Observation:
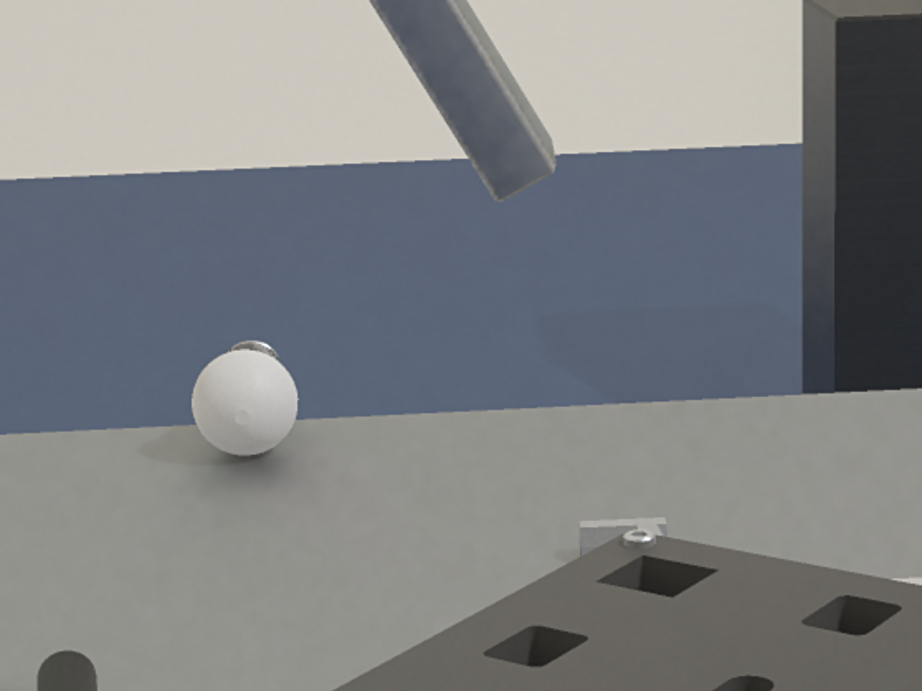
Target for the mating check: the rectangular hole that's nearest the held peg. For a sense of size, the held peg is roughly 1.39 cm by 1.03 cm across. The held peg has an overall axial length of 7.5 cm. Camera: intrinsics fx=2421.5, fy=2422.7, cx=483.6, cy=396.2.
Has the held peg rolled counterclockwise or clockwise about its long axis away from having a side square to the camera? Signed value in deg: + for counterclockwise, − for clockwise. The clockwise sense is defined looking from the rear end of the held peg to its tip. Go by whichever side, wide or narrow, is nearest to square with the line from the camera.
-8

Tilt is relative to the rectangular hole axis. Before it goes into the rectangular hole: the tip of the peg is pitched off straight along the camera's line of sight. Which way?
Away from the lens

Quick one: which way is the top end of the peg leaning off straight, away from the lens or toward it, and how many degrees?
Toward the lens, 10°

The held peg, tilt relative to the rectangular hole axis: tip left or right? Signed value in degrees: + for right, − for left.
29

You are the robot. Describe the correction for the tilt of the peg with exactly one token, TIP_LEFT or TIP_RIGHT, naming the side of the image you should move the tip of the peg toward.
TIP_LEFT

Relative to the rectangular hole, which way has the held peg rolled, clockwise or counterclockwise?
Counterclockwise
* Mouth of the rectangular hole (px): (536, 645)
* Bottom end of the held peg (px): (526, 173)
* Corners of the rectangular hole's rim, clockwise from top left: (478, 654), (533, 624), (592, 637), (539, 668)
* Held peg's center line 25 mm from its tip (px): (437, 29)
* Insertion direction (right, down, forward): [0.04, 0.96, 0.27]
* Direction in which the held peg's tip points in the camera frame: [0.51, 0.78, 0.37]
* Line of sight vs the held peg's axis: 72°
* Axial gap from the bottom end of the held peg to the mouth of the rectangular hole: 73.5 mm
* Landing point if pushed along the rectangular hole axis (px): (541, 645)
